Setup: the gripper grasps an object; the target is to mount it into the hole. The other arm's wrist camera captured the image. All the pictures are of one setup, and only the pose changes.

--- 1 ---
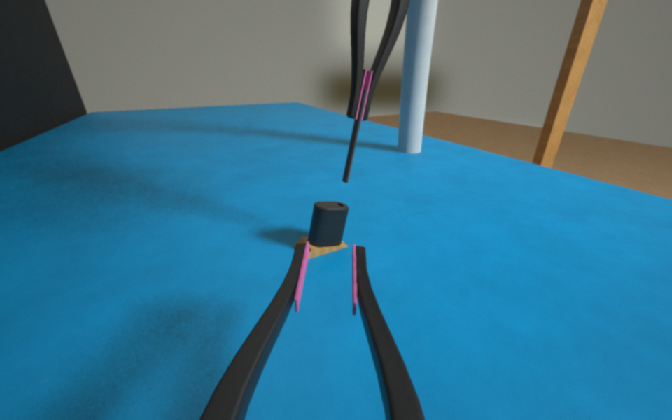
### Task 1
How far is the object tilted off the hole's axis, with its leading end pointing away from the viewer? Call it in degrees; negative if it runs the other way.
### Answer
0
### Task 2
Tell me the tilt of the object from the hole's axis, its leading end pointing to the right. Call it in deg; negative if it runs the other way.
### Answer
0

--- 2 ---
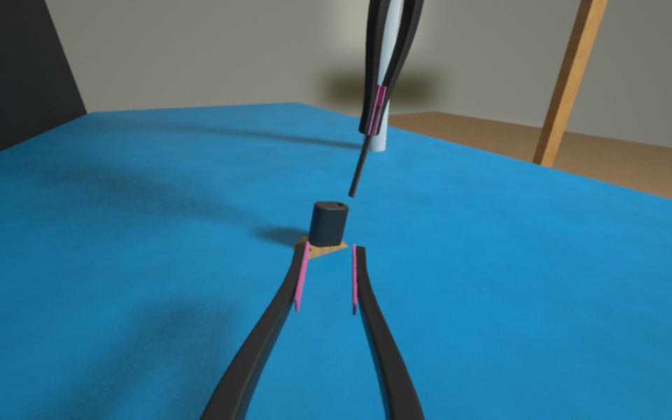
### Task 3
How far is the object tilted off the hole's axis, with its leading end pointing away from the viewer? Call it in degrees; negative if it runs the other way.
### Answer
-3
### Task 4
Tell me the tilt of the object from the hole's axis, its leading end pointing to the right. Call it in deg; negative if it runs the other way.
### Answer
-4

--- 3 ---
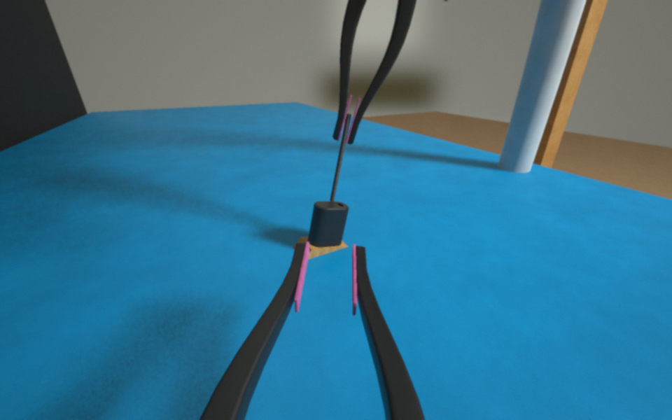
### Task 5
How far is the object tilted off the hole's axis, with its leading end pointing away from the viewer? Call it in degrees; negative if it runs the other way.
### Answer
0
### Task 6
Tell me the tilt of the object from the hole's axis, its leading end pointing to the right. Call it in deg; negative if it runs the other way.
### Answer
0

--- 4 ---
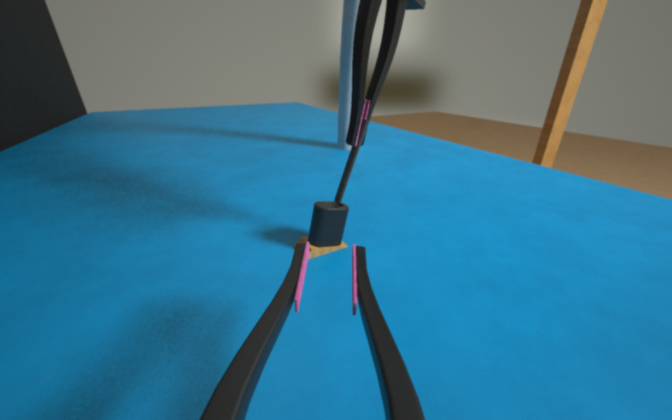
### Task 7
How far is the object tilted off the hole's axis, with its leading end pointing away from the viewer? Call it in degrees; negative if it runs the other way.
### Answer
4
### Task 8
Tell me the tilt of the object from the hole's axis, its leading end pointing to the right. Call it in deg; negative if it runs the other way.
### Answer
-7

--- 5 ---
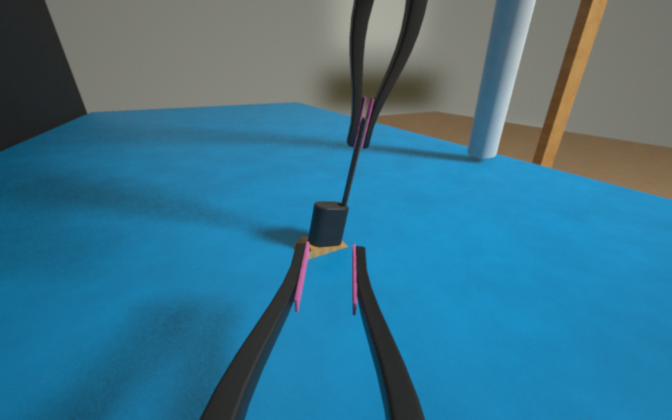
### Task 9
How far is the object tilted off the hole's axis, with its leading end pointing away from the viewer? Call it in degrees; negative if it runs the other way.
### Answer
11
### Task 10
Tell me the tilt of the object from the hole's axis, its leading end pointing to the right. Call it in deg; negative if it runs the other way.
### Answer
-1

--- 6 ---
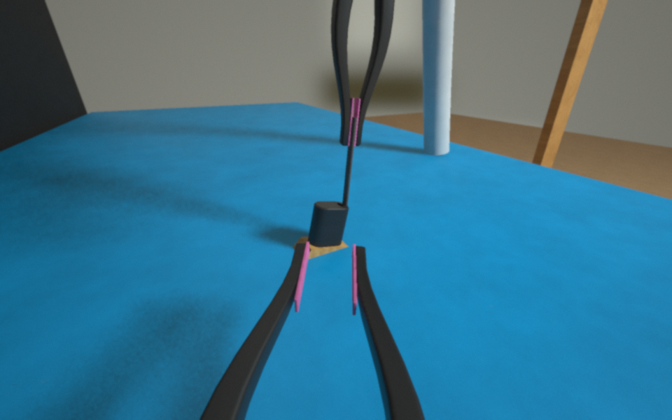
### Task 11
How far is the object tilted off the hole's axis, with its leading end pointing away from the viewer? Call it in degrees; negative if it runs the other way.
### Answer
4
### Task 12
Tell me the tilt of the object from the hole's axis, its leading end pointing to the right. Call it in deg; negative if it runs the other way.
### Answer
6

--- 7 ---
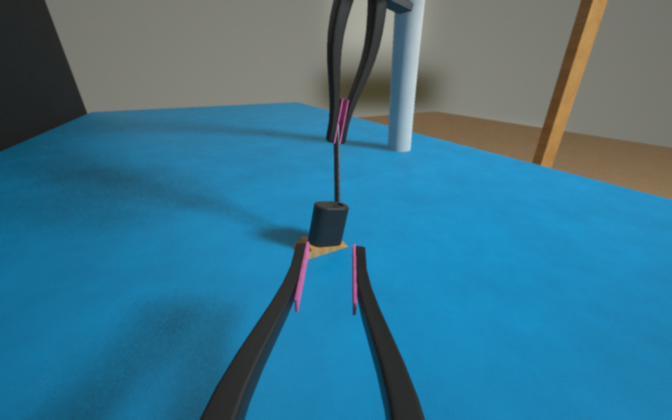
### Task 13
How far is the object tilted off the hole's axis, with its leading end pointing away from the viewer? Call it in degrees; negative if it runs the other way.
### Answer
-18
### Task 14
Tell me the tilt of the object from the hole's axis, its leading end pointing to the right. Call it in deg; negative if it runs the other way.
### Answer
12

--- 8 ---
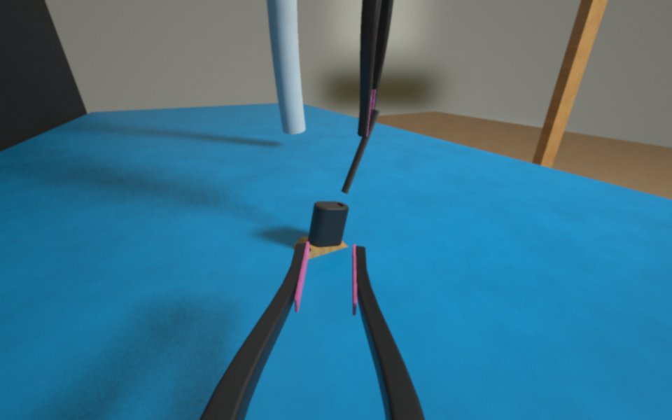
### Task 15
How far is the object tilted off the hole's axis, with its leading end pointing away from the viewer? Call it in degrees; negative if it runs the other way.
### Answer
-8
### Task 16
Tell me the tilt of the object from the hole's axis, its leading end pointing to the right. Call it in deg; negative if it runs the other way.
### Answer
-9
